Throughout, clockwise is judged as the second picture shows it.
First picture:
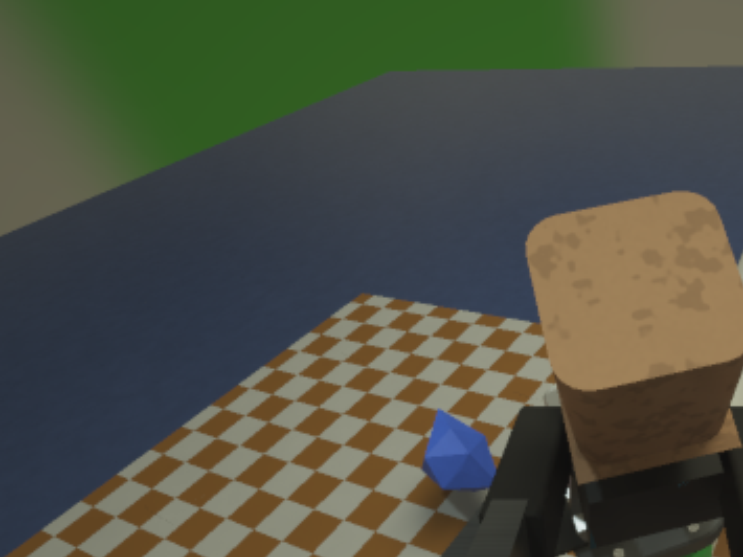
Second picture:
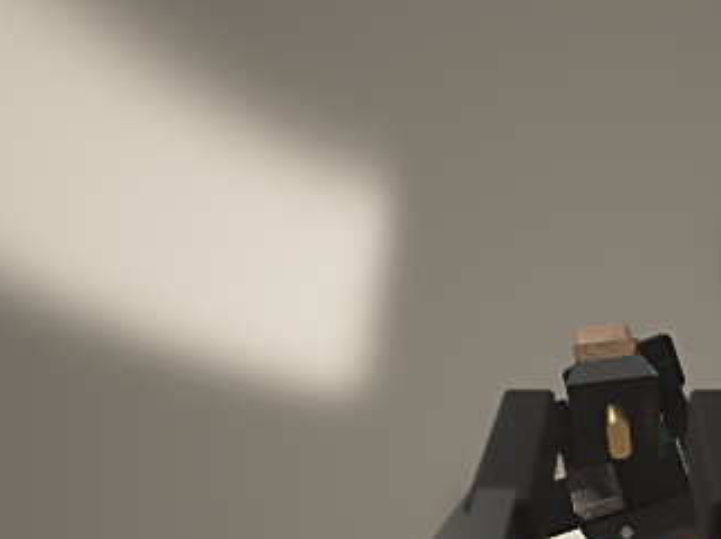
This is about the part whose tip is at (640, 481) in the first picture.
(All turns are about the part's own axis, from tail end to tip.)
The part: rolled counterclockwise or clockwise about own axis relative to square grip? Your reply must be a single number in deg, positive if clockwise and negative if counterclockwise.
14
